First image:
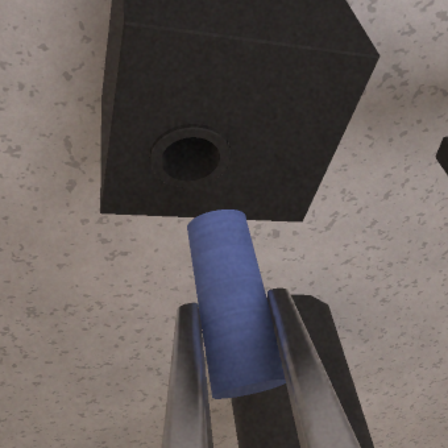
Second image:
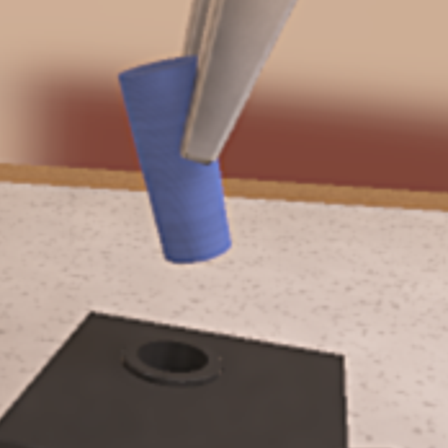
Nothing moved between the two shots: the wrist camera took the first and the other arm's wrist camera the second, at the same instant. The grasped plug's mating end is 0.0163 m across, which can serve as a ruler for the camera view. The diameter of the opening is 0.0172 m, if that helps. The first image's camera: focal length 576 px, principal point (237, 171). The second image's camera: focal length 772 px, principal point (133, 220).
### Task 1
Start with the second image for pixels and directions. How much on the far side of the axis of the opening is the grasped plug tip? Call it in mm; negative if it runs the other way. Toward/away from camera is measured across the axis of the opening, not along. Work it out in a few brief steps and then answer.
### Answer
The second image: tip at (197, 250), opening at (172, 356)
The first image: tip at (216, 222), opening at (190, 159)
Let g be the gap along the axis, d the offset away from the second image's camera, and s the offset to the right in the second image
s ≈ 3.1 mm
In the second image it looks 23.4 mm out along the axis: 0.91 g + 0.42 d = 23.4
In the first image it looks 4.0 mm across the axis (right is positive): -0.99 d + 0.16 s = 4.0
Solving: g = 27.3 mm, d = -3.5 mm
Answer: -3.5
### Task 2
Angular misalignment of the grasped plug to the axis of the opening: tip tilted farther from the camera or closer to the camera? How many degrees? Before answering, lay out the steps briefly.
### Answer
If it were straight, the grasped plug would be seen about 73° from end-on
It's seen about 69° from end-on
Its rear end leans 73 - 69 = 4° closer to the camera, so its tip points farther from the camera
Answer: 4° farther
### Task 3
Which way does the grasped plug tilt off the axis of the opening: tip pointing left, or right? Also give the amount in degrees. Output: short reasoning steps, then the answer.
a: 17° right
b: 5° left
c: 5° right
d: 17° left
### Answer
Tip at (197, 250)
30 mm back along its center line: (169, 117)
If it were straight, that would be at (212, 113)
The difference has a component of 41.9 px left
At about 4.78 px/mm, that's 41.9 / 4.78 = 8.8 mm
Its rear end leans asin(8.8 / 30) = 17° that way, so its tip points right
Answer: a
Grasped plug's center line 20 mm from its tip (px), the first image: (231, 298)
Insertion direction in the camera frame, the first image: [-0.16, -0.69, 0.71]
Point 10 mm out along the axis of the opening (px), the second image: (176, 316)
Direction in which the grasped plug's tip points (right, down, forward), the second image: [0.22, 0.93, 0.30]
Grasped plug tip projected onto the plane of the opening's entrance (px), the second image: (185, 364)
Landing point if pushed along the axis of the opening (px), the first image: (203, 151)
